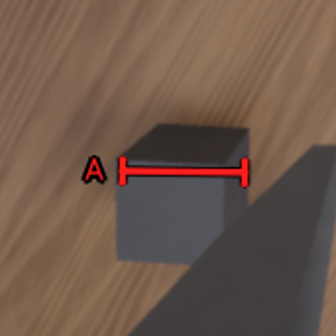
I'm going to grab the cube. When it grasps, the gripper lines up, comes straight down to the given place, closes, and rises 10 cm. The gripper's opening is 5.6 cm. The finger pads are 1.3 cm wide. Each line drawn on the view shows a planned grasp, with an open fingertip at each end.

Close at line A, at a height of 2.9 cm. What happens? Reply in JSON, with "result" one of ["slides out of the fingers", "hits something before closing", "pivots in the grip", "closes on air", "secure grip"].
{"result": "secure grip"}
